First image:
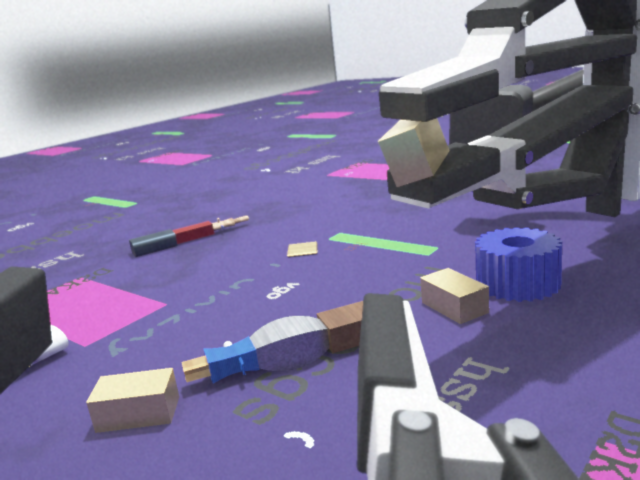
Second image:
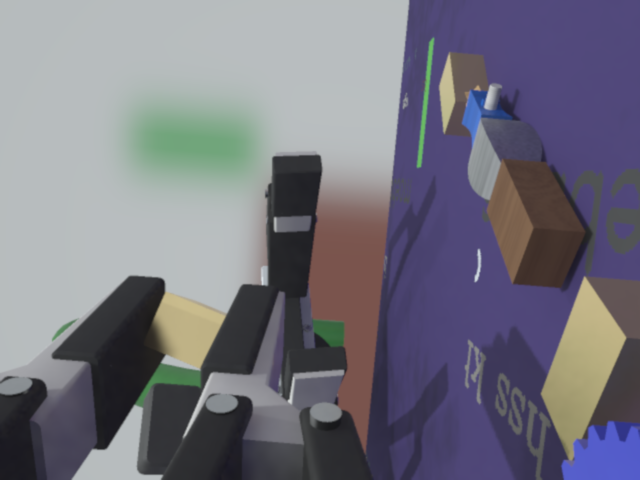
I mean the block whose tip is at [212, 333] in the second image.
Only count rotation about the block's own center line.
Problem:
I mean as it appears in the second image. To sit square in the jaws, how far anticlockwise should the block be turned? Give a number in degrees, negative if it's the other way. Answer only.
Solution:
+17
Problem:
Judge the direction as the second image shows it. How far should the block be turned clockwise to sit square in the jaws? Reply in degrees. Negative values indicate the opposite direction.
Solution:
-17
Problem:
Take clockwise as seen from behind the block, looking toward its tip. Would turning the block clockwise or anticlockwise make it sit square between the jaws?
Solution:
Anticlockwise
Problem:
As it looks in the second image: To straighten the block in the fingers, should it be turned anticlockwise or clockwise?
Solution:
Anticlockwise
